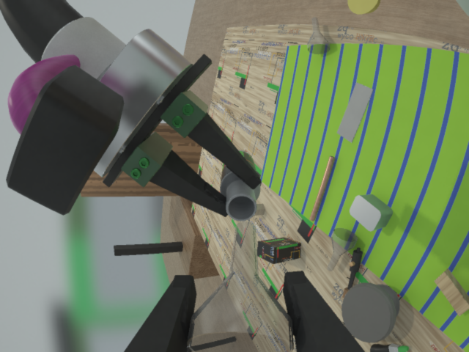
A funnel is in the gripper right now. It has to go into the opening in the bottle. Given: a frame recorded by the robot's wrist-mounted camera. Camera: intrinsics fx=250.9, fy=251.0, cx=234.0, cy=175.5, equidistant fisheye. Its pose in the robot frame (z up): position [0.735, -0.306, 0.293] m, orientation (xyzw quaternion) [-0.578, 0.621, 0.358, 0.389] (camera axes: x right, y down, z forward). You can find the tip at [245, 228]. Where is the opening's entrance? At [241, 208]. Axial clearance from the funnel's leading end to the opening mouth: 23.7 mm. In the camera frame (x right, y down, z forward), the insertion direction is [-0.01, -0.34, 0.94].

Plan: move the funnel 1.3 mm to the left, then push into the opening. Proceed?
Not yet. Tilt the funnel's back end 5° to the right and 12° nearer to the camera, pivoting on its tip. Then make that move, and slide it straight in.
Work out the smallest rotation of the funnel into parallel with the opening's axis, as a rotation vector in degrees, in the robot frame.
[4, 4, 11]
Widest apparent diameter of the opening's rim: 27 px
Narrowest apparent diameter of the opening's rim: 23 px
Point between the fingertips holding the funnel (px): [239, 284]
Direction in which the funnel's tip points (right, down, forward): [0.06, -0.53, 0.84]
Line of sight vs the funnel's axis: 44°
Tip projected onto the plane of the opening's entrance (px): [243, 206]
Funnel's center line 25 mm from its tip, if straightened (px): [248, 259]
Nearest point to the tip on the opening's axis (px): [243, 229]
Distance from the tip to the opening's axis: 1.5 mm
